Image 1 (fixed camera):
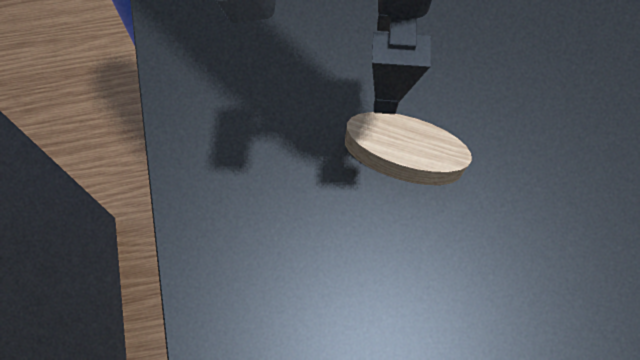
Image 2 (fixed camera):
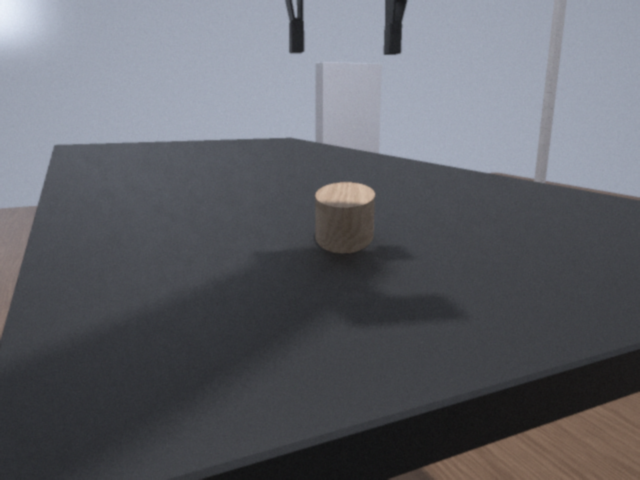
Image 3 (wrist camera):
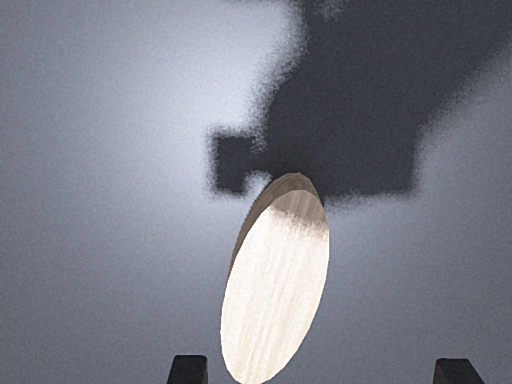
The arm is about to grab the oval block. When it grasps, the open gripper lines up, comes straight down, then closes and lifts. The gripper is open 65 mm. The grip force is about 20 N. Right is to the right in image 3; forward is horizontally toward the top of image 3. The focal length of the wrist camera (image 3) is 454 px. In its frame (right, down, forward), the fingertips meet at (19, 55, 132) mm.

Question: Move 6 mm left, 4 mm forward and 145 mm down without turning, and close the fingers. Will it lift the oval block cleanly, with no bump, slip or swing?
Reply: Yes.

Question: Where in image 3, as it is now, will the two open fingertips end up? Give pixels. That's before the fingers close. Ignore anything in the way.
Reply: (225, 209) and (334, 210)

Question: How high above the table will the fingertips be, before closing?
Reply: 7 mm
